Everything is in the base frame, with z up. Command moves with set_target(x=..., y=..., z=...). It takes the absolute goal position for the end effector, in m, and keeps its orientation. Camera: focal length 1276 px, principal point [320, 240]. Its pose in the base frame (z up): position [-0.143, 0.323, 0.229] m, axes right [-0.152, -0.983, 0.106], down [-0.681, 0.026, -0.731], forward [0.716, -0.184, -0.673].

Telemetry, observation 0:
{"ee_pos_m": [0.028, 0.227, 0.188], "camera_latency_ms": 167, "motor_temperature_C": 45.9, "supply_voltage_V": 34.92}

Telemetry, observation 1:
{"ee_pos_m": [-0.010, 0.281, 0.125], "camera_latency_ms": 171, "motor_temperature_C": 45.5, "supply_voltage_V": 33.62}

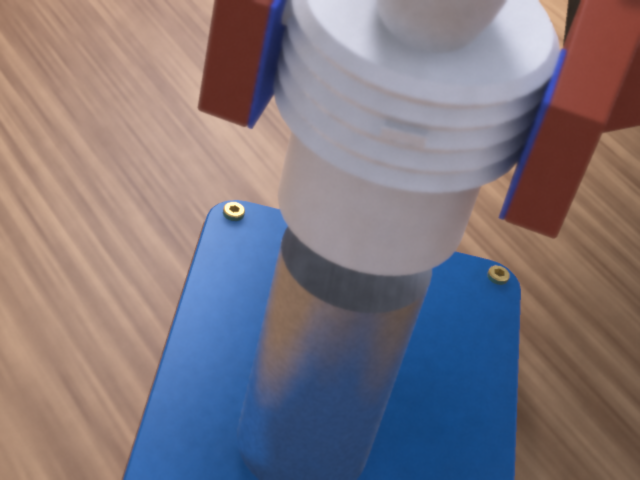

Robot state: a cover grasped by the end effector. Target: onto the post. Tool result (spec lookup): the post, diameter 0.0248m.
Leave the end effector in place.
set_target(x=-0.010, y=0.281, z=0.125)
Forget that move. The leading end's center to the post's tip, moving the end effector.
set_target(x=-0.010, y=0.282, z=0.115)
